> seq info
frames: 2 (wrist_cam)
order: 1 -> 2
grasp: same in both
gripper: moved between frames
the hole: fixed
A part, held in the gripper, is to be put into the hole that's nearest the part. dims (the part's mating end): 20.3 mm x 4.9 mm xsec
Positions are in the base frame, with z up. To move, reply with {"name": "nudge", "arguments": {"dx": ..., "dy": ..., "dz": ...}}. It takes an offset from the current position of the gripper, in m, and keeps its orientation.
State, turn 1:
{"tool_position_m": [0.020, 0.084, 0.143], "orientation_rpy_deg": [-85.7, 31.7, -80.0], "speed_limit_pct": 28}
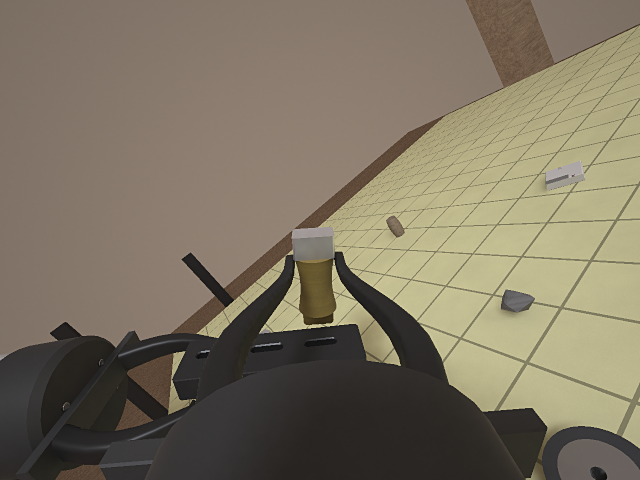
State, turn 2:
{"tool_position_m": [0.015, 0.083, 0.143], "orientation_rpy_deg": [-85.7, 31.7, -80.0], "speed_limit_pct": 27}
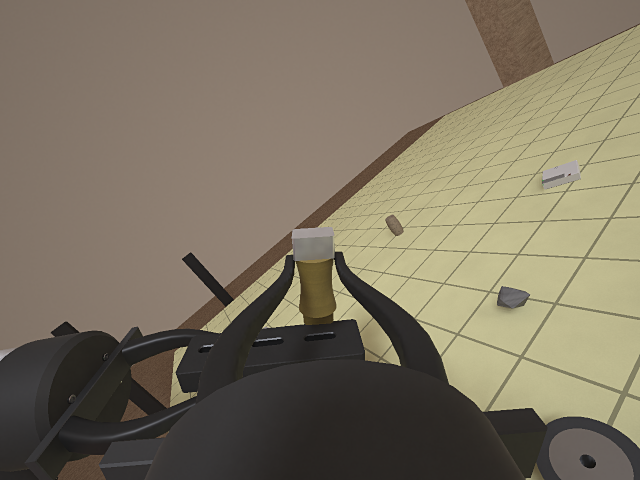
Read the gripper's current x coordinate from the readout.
0.015
